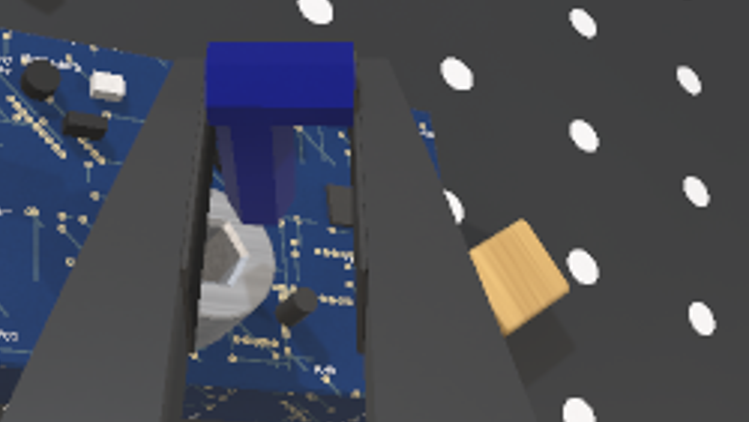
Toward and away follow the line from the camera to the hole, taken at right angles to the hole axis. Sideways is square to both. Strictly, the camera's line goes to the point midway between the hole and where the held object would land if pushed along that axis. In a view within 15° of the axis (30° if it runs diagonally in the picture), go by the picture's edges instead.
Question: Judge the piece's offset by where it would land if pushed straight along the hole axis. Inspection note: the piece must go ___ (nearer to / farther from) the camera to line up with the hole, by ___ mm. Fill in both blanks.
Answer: Nearer to, 5.6 mm

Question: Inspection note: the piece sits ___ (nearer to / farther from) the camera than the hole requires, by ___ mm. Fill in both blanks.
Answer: Farther from, 5.6 mm

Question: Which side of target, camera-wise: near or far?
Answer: Far.

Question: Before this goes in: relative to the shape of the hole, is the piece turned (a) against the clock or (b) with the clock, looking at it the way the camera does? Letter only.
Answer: b

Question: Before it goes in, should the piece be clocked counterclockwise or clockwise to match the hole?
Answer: counterclockwise

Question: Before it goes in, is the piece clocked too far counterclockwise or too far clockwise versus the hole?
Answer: clockwise

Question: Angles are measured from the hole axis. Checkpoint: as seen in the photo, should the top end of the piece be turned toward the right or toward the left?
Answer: right

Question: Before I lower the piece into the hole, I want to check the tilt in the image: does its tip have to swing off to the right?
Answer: No

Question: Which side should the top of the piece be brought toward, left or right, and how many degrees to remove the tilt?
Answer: Right, 17.5°

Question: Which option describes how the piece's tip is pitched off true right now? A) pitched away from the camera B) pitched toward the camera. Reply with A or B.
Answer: A

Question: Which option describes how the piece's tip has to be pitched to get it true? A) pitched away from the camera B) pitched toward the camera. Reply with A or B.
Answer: B
